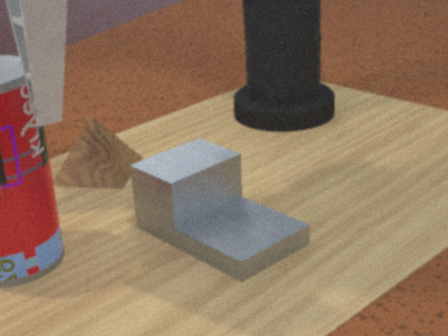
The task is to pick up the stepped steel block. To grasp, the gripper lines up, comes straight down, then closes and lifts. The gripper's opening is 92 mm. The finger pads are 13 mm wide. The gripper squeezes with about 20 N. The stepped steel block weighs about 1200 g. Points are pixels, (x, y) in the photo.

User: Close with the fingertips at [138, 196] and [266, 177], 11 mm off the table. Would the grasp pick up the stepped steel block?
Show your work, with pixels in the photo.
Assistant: Way in: clear.
The fingers overlap it by 34 mm from their tips.
They meet a corner or a slope.
That's too steep for friction to hold.
Answer: No
